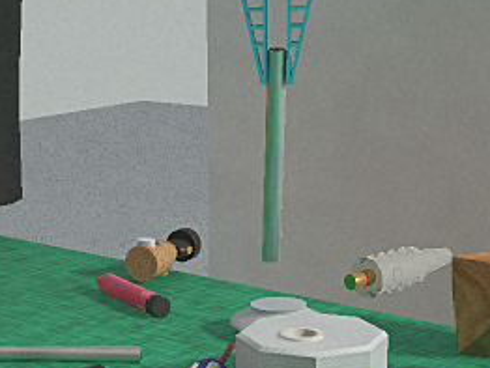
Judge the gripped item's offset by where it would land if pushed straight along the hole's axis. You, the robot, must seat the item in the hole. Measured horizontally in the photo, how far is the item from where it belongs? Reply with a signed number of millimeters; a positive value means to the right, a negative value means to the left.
-15.0 mm

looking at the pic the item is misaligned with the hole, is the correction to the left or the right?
to the right

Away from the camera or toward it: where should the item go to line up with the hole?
Toward it

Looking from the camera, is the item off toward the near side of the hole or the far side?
Far side

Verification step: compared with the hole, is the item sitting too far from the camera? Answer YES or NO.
YES

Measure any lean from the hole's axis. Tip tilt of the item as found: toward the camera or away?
As found, the tip is tilted 7° away from the camera.

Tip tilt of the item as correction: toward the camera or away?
As correction, the tip should be tilted 7° toward the camera.
